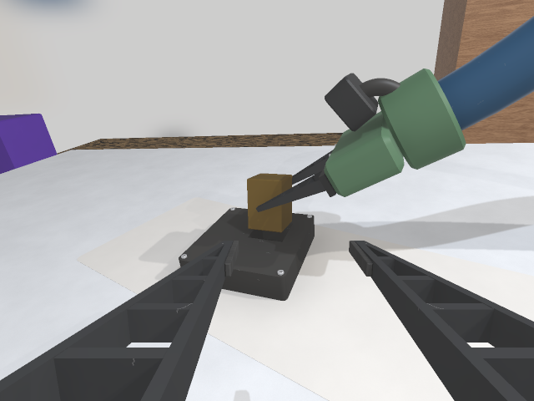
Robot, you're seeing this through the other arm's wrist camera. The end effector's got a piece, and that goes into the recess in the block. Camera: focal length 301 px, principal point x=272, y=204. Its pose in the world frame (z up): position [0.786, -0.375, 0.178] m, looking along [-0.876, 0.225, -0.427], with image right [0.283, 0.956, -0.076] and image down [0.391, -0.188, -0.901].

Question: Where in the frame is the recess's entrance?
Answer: x=271, y=230
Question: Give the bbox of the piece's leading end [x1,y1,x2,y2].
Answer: [249, 219, 290, 232]
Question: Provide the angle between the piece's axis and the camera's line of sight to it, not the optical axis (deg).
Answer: 71 degrees
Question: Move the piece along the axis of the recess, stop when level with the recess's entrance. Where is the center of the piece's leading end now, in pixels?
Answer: x=271, y=228
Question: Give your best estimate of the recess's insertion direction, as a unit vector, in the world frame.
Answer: [0.00, 0.00, -1.00]
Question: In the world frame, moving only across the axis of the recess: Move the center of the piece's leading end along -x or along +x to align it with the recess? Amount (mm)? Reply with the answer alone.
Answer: +x, 4.2 mm
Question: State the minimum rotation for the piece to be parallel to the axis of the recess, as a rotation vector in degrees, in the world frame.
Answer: [7, 9, 0]
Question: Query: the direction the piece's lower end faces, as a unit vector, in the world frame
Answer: [0.15, -0.11, -0.98]
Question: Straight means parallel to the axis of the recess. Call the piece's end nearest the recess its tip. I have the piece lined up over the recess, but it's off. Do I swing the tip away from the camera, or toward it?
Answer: Away from the camera.
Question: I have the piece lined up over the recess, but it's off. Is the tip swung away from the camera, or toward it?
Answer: Toward the camera.
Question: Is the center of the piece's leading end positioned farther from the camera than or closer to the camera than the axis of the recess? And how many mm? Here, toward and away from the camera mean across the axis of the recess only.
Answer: Hard to tell from this view: somewhere between 0.0 mm and 10.0 mm farther. I'd look again from closer, or from another side.
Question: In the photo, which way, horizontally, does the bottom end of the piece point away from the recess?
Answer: Left
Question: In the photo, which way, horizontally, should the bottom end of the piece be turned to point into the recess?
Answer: Right
